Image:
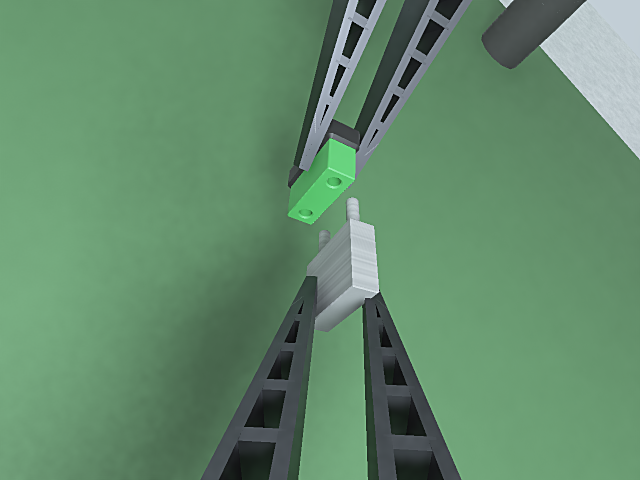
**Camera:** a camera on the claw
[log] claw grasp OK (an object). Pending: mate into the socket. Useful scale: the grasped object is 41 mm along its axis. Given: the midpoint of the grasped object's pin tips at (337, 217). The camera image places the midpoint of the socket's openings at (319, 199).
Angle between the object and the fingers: 28°
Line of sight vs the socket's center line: 51°
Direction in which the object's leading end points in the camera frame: [0.00, -0.80, 0.60]
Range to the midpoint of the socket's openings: 16.4 cm
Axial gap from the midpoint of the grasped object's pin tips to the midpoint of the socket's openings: 3.1 mm
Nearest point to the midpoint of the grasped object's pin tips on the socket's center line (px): (318, 205)
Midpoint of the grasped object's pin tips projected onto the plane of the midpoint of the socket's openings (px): (338, 211)
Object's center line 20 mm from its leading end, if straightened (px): (335, 260)

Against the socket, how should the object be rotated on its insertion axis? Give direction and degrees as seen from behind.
Clockwise 3°

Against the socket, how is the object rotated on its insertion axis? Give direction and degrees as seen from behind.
Anticlockwise 3°

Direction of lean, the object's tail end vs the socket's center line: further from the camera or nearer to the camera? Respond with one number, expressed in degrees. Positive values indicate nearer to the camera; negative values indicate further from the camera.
2

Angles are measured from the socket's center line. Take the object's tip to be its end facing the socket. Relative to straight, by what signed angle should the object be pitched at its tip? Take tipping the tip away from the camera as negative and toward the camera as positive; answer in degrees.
+2°

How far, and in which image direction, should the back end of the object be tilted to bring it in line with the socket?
3° to the left

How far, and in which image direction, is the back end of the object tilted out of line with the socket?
3° to the right

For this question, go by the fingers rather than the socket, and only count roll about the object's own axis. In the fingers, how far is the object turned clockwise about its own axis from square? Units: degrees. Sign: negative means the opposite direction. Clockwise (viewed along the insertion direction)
28

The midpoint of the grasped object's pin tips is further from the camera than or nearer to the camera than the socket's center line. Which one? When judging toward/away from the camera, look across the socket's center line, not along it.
Further

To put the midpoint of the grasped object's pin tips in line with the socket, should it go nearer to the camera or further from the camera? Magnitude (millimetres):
6.9 mm nearer
